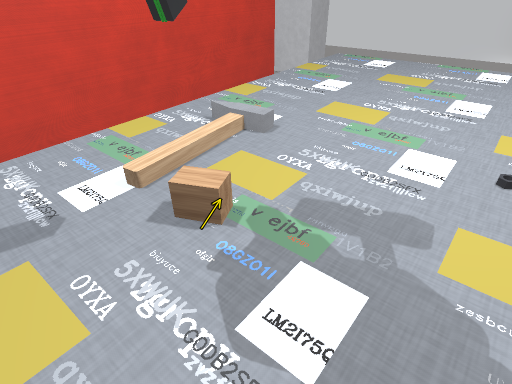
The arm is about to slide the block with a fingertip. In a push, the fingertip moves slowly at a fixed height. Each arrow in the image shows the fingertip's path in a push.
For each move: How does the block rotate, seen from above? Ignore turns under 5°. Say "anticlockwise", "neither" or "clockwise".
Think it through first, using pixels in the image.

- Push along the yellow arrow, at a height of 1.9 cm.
Center of mass: (202, 194)
Path: (201, 228) to (220, 199)
Looking along the push, its line passes 1.9 cm right of the center of mass.
Pushing on the right turns it counterclockwise.
Answer: anticlockwise
